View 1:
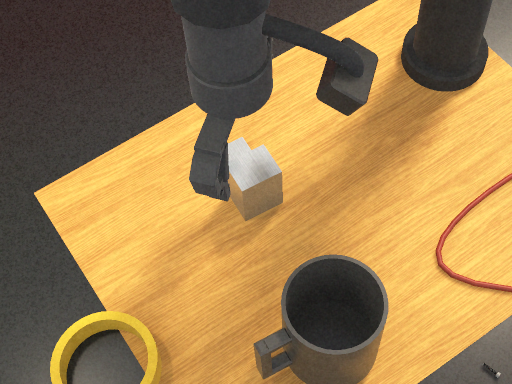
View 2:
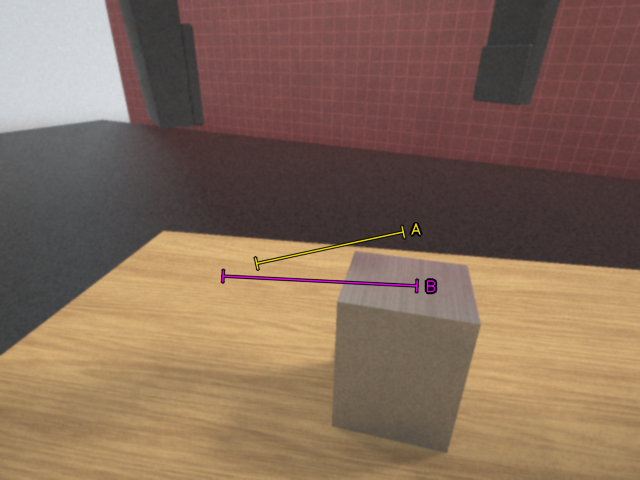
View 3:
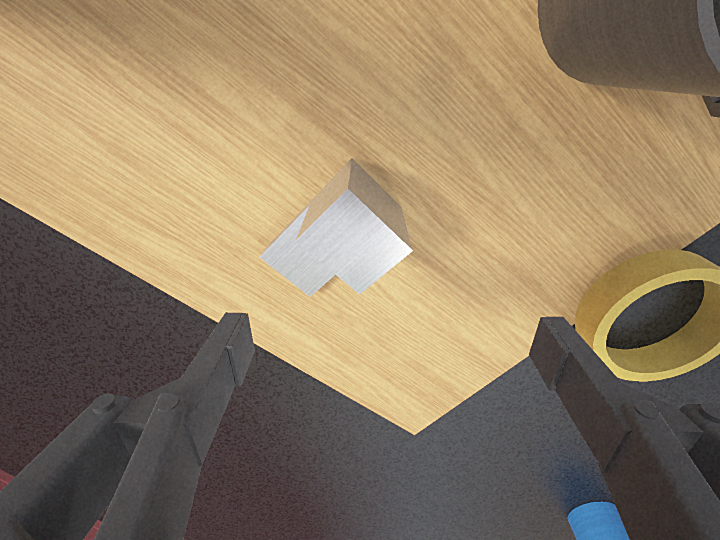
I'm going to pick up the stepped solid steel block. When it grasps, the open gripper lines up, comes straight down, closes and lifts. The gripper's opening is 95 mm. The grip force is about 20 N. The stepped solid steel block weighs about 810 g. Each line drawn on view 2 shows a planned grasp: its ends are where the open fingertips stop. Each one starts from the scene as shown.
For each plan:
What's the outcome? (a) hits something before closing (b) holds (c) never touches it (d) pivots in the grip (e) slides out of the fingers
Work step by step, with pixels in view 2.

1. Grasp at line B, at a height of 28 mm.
Open fingertips: (223, 276) and (416, 285)
Way in: clear.
Between the pads: nothing. They close 15 mm to the side of it.
Answer: c

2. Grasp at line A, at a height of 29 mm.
Open fingertips: (256, 263) and (403, 231)
Way in: clear.
Between the pads: nothing. They close 47 mm to the side of it.
Answer: c
